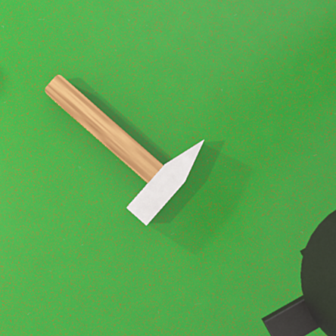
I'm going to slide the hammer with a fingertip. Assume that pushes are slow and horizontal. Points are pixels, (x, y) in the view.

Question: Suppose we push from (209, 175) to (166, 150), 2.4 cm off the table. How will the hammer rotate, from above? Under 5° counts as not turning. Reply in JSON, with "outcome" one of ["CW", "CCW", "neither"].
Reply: {"outcome": "CCW"}
